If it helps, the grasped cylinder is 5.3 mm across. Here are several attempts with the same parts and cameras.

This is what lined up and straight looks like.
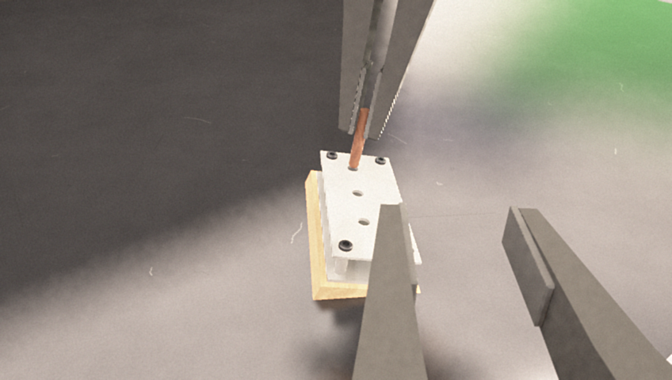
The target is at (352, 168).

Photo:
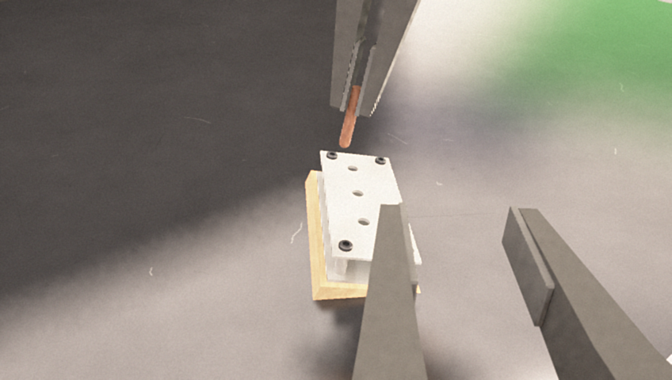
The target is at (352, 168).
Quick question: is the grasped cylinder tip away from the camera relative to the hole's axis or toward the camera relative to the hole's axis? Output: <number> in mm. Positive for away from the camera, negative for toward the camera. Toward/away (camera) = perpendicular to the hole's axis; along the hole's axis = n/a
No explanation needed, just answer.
+2.7
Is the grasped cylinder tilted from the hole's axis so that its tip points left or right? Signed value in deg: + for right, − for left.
-1.7
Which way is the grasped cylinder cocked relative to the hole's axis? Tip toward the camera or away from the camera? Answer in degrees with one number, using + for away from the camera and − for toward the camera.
-1.3
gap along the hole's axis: 9.5 mm

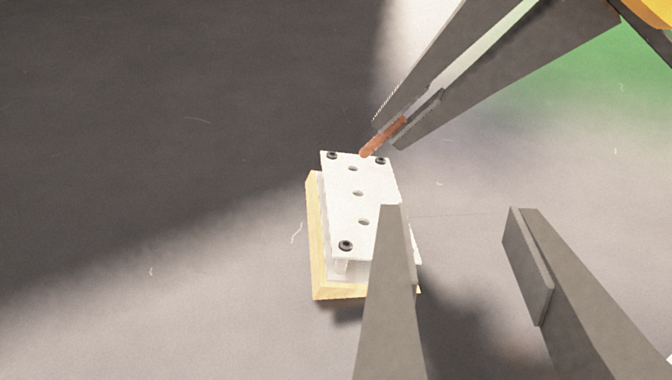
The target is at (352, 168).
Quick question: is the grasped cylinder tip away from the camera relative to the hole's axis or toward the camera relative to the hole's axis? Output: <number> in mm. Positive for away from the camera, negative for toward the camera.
+4.7
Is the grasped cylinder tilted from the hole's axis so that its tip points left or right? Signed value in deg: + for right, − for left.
-27.7
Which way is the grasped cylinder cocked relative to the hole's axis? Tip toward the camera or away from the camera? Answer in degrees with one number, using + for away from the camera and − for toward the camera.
+10.8
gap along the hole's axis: 5.4 mm

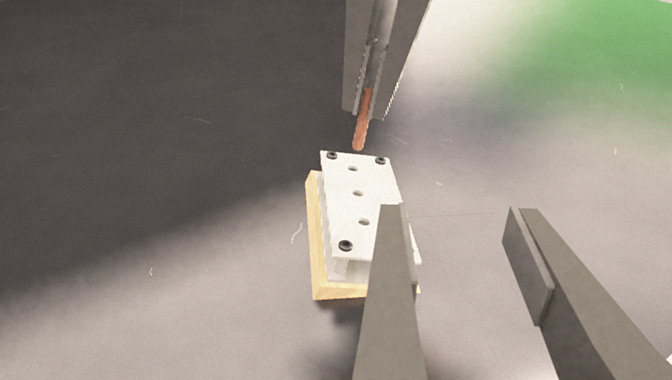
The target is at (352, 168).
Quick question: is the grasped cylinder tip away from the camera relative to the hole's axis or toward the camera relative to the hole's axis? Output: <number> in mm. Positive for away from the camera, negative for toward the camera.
0.0
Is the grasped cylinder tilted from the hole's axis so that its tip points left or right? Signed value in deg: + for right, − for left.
+0.2
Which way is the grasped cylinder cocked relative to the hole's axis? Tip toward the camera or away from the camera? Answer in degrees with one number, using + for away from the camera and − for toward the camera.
+0.6
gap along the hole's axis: 10.9 mm

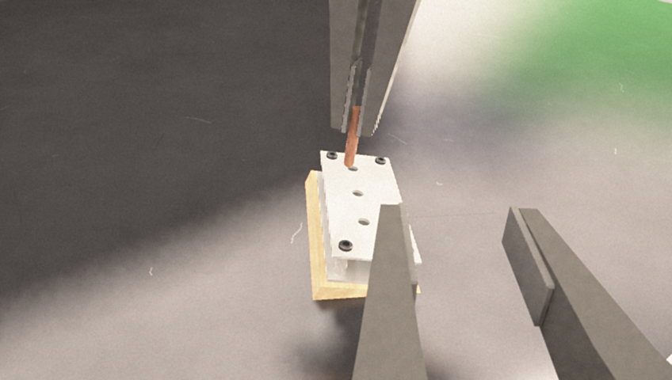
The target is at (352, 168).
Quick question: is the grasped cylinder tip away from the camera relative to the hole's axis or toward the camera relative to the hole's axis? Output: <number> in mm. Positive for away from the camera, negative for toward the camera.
-1.7
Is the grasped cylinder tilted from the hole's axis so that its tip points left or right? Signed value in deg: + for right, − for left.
+2.5
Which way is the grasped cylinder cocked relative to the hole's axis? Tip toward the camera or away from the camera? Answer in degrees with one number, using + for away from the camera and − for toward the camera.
-0.4
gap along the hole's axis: 1.5 mm

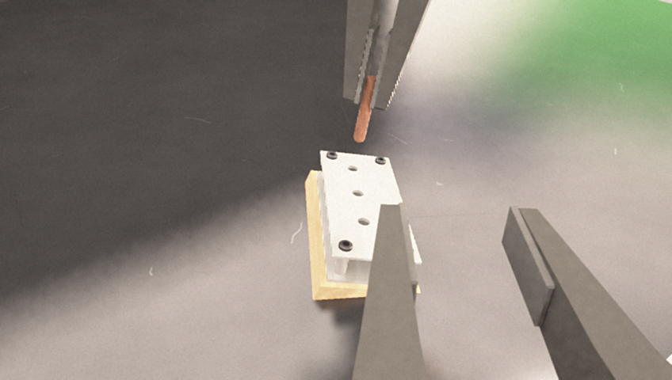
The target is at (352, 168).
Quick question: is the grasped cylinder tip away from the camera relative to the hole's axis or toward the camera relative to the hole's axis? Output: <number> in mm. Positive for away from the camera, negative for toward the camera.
-8.8
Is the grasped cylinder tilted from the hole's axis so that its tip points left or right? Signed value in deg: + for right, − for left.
0.0
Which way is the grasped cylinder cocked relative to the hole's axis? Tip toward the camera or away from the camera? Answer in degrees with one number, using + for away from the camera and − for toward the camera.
0.0
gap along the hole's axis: 20.4 mm

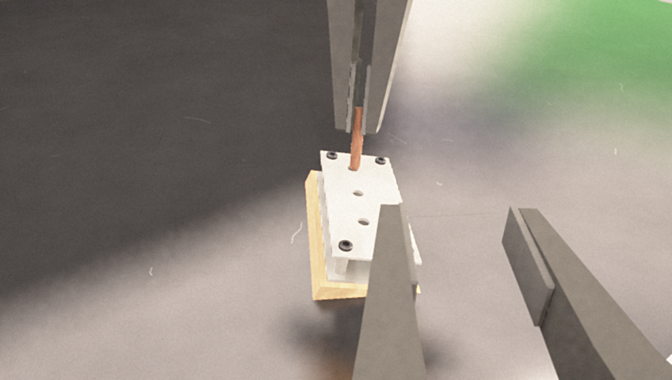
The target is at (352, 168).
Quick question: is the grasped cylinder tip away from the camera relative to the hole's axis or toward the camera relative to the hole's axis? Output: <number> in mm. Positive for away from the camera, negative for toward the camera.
-1.4
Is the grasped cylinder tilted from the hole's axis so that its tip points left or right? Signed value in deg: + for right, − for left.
+6.7
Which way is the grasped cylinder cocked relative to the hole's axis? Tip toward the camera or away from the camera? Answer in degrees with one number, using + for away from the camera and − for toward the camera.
-8.7
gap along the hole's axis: 0.3 mm

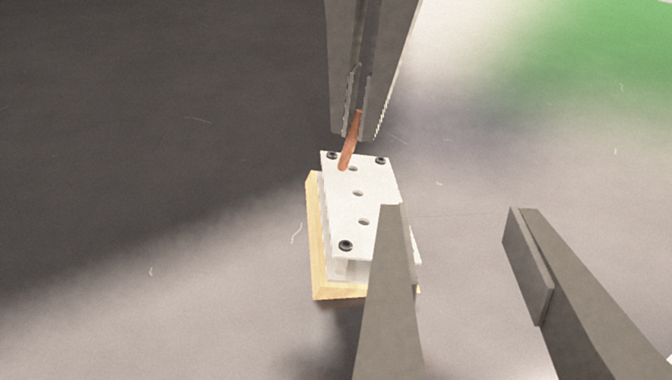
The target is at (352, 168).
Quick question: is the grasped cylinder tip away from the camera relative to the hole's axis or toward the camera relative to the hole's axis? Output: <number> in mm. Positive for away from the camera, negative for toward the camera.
-5.0
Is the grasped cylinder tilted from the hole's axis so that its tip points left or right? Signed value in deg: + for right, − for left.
-6.3
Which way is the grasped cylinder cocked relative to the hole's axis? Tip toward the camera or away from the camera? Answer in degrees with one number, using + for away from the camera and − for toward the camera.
-8.6
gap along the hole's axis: 0.2 mm
